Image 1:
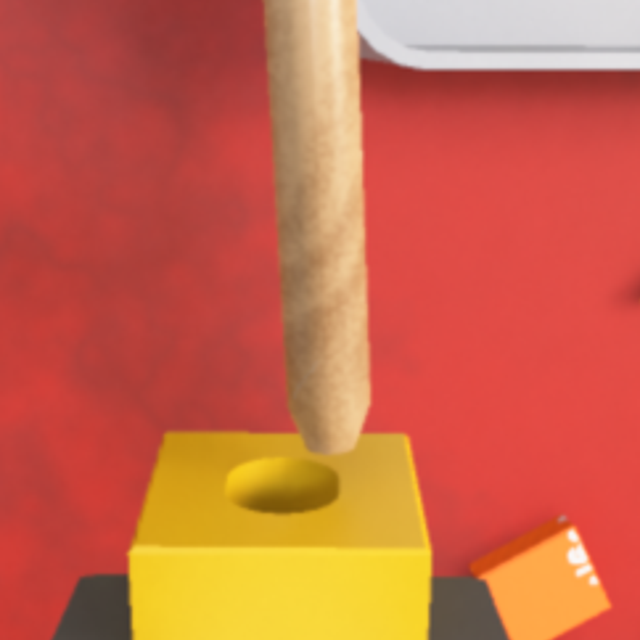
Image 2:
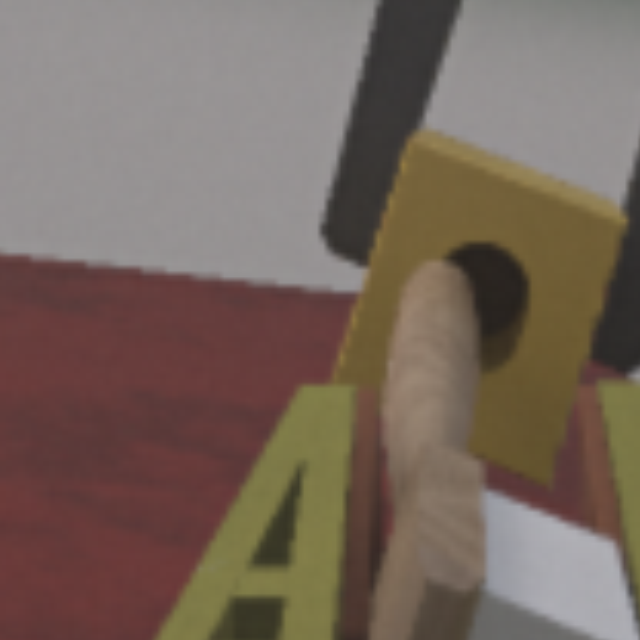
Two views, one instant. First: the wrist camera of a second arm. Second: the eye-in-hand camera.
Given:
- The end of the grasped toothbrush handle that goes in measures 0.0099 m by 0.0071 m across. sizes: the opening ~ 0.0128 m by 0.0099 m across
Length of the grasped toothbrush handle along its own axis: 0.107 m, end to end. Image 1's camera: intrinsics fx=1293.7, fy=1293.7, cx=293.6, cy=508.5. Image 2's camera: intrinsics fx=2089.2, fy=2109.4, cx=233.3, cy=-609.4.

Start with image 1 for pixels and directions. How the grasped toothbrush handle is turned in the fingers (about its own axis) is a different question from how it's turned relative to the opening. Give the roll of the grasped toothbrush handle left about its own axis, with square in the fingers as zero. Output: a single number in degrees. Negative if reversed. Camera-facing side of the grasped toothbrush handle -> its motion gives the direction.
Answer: 21

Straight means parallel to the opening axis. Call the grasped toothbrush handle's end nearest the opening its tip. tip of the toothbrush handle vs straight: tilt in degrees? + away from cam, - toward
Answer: -3°

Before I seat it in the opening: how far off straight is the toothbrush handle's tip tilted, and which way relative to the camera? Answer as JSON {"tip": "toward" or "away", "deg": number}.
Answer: {"tip": "toward", "deg": 3}

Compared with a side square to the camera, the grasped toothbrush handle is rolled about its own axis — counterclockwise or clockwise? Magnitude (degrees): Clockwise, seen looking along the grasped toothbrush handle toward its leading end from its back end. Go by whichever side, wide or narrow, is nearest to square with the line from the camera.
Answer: 0°

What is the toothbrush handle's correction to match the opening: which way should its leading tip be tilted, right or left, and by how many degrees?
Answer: Left, 3 degrees

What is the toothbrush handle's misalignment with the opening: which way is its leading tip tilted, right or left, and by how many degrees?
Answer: Right, 3 degrees

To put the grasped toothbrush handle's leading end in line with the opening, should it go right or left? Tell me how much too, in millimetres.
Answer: 4.1 mm left

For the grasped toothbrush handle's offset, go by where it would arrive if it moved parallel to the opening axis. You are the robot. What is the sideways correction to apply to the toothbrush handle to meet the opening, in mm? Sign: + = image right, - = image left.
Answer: -4.1 mm
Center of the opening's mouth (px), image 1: (283, 484)
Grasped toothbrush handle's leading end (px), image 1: (330, 443)
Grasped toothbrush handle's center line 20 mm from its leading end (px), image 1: (319, 210)
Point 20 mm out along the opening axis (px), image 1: (283, 257)
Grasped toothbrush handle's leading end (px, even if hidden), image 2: (434, 307)
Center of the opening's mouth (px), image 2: (477, 307)
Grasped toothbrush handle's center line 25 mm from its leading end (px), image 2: (432, 357)
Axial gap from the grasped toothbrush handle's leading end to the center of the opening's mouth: 3.4 mm
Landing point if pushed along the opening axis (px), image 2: (436, 303)
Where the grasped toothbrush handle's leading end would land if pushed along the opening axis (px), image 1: (329, 479)
